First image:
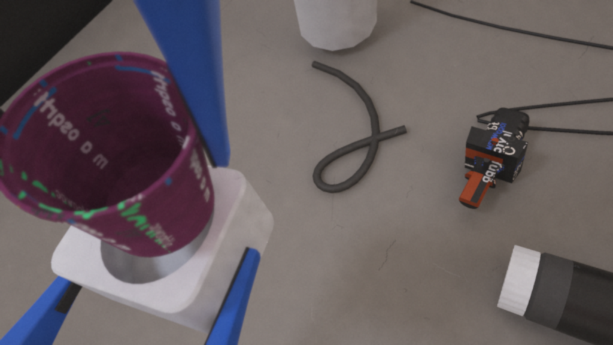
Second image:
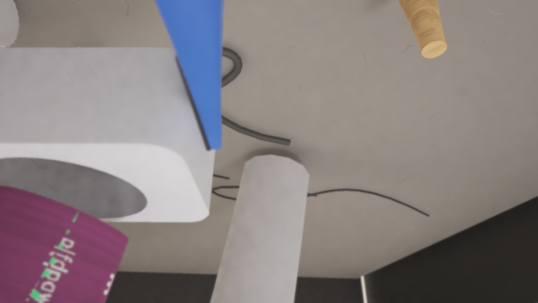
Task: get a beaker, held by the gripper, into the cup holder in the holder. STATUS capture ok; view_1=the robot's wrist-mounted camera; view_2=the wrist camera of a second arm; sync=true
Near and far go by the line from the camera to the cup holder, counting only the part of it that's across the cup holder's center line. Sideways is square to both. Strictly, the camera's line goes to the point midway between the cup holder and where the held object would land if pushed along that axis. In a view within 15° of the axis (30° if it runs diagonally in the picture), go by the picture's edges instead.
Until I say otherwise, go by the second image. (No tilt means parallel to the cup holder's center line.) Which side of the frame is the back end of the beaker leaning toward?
Left

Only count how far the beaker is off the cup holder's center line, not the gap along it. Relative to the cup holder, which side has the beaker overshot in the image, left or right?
Right

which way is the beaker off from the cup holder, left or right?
right

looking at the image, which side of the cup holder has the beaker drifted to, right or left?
right

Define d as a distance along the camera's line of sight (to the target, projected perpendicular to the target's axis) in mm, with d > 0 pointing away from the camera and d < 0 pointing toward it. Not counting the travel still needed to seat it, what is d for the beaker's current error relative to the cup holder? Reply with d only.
4.5
